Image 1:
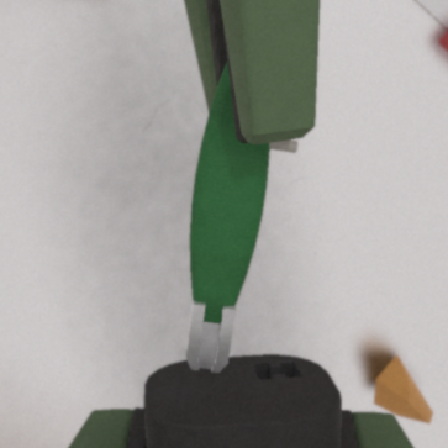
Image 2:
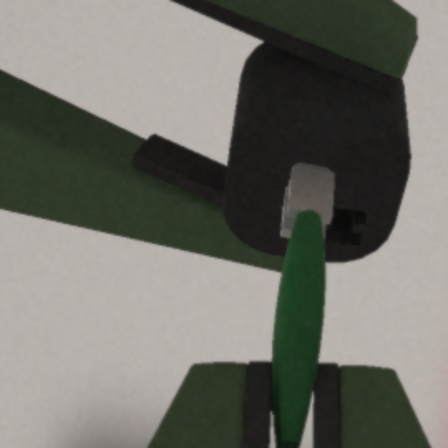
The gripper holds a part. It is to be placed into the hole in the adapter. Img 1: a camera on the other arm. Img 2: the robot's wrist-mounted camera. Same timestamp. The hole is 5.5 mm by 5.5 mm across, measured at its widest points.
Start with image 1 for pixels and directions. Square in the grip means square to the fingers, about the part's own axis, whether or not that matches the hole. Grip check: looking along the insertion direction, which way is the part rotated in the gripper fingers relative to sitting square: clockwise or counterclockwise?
Clockwise
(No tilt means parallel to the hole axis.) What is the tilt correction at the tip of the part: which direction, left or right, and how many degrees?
Right, 9.7°
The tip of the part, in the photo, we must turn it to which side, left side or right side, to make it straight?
right
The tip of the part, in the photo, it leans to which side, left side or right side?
left
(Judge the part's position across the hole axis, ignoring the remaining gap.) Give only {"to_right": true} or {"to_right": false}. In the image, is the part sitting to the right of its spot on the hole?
{"to_right": false}
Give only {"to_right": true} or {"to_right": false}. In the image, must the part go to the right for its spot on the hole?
{"to_right": true}
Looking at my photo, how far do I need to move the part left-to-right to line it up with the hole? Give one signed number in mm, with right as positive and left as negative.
+8.8 mm
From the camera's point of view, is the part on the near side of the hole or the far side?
The near side.
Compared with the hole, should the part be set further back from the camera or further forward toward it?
Further back
